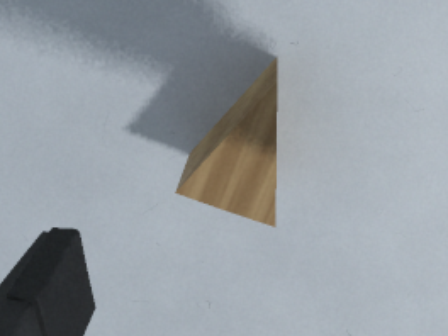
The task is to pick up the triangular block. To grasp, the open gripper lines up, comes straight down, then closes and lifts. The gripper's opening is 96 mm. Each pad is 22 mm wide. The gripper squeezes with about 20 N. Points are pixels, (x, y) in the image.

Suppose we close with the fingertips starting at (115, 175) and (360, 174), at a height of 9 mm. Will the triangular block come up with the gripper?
Yes.
